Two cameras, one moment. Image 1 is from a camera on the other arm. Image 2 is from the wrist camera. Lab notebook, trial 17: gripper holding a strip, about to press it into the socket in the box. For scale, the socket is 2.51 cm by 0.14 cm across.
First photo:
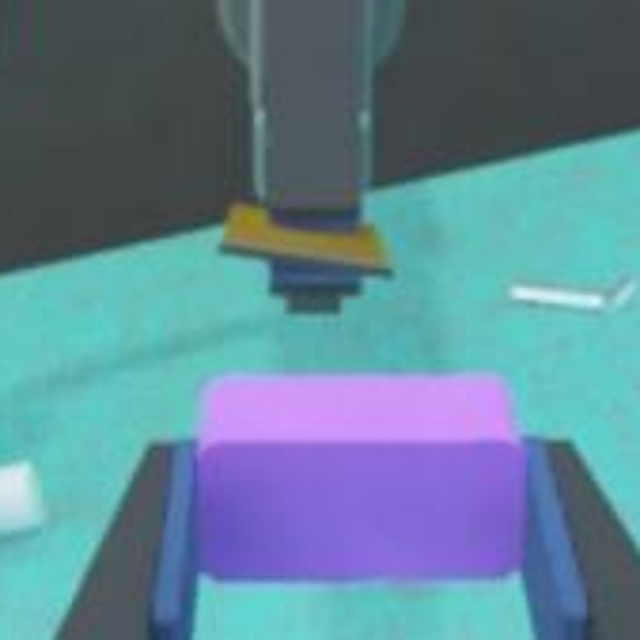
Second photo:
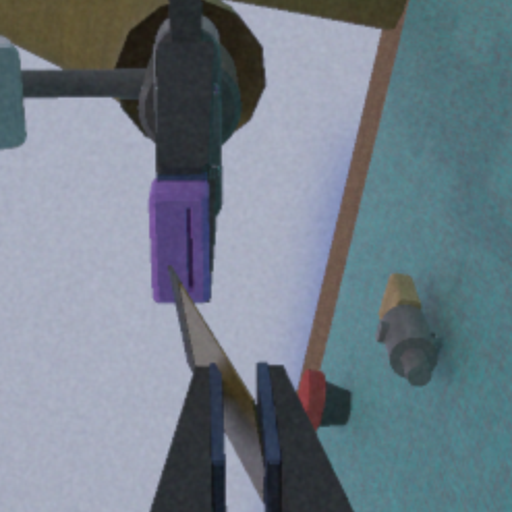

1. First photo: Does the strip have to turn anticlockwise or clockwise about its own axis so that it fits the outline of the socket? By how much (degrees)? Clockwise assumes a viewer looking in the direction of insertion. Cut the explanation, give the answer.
9 deg clockwise
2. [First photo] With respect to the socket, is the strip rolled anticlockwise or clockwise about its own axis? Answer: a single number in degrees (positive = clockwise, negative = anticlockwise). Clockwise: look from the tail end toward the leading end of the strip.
-9
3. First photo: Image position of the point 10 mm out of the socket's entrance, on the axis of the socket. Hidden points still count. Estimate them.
[354, 415]
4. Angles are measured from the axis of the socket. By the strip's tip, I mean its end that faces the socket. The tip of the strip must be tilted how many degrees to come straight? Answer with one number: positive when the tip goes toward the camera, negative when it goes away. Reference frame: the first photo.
-15°
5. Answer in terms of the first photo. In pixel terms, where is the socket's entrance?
[356, 458]
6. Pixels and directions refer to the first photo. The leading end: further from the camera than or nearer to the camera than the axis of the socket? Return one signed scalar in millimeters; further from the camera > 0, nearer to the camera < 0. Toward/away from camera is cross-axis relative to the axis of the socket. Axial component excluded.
-1.8
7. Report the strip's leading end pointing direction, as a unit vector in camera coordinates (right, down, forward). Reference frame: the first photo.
[0.03, 0.08, -1.00]
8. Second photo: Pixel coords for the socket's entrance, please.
[190, 251]
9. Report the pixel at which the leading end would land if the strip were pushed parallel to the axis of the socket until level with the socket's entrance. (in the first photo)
[306, 445]
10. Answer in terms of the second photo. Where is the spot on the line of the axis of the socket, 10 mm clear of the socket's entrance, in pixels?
[189, 265]
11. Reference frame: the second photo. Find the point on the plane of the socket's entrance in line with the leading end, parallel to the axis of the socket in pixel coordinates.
[183, 232]
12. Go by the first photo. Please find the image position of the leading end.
[306, 264]
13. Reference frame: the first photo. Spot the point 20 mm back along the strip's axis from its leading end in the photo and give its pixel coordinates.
[305, 245]
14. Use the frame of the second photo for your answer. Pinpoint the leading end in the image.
[179, 315]
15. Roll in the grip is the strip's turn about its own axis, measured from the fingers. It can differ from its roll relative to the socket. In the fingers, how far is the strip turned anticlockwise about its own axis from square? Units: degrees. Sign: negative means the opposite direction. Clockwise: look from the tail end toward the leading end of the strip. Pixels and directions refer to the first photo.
9
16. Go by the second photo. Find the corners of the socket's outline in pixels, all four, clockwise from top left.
[186, 208], [191, 208], [193, 293], [188, 293]
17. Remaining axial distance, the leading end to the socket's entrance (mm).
51.0 mm
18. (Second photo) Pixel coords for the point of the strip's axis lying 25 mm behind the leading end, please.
[209, 367]
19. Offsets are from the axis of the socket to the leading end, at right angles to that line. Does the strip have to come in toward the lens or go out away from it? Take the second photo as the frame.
out
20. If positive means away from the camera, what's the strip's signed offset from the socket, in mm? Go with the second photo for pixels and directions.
-5.4 mm
